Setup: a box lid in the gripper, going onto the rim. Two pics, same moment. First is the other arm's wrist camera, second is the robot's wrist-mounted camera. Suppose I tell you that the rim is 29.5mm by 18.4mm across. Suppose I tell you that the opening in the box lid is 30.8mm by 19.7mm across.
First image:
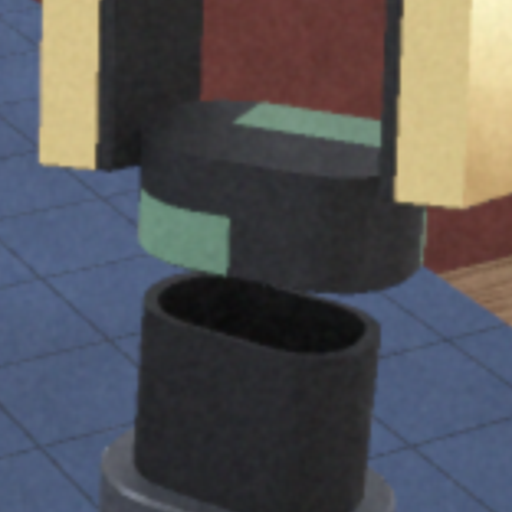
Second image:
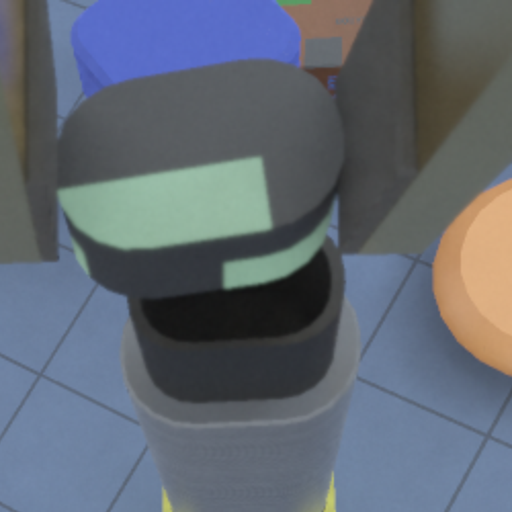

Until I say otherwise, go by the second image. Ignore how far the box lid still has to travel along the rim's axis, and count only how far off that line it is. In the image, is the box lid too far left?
Yes

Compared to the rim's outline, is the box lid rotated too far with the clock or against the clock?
against

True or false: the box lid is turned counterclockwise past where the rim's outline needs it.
True

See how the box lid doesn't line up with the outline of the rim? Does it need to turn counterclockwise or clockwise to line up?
clockwise

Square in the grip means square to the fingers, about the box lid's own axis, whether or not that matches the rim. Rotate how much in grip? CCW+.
-5°

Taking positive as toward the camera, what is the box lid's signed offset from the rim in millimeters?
-5.4 mm

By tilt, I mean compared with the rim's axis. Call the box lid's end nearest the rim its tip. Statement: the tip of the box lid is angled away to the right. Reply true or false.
false

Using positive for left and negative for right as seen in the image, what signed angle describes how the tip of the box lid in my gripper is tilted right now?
2°

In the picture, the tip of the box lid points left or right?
left
